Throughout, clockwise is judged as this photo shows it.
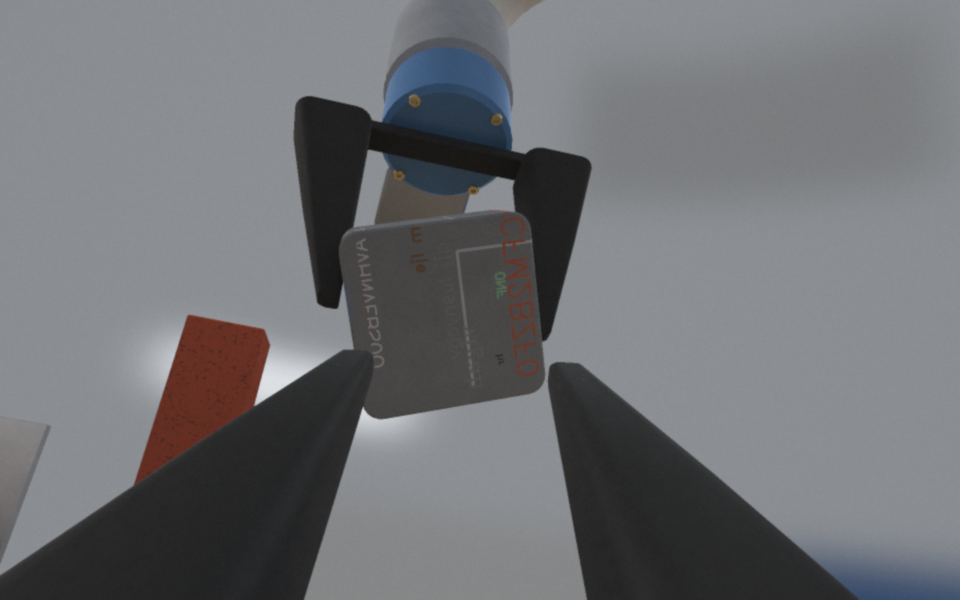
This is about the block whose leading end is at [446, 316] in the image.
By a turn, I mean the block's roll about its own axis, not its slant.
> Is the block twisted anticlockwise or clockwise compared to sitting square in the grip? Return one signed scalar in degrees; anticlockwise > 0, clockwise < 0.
+18
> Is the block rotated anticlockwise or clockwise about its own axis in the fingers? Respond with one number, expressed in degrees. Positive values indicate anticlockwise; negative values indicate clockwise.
+18
